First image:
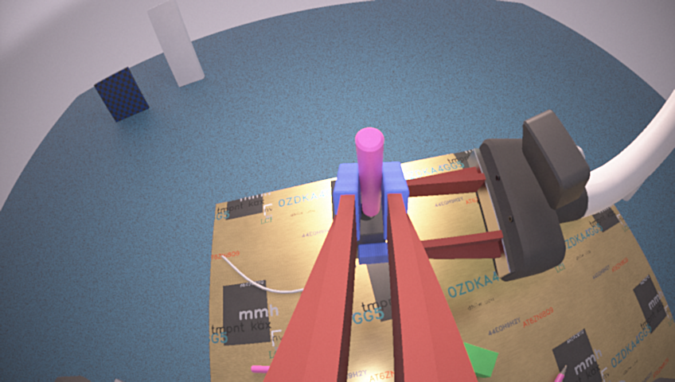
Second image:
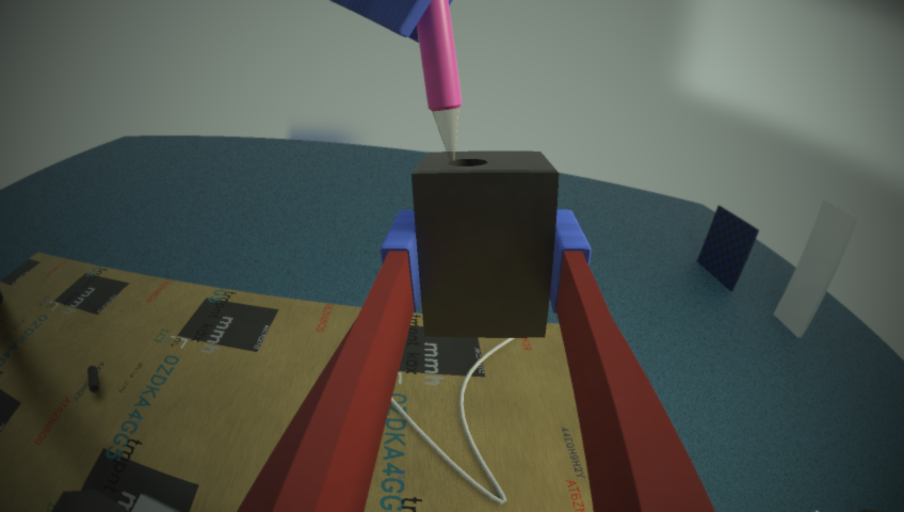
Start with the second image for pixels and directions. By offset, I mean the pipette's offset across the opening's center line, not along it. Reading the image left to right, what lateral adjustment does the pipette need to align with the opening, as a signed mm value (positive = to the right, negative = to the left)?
+4.5 mm
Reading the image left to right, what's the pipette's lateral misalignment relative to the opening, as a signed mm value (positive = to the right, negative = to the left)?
-4.5 mm
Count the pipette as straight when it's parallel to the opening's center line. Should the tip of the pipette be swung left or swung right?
It should be swung left.
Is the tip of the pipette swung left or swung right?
It's swung right.
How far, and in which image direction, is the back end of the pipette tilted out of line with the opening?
5° to the left
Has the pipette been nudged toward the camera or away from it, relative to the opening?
Toward it
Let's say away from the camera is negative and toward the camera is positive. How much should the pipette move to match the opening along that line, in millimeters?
-2.5 mm
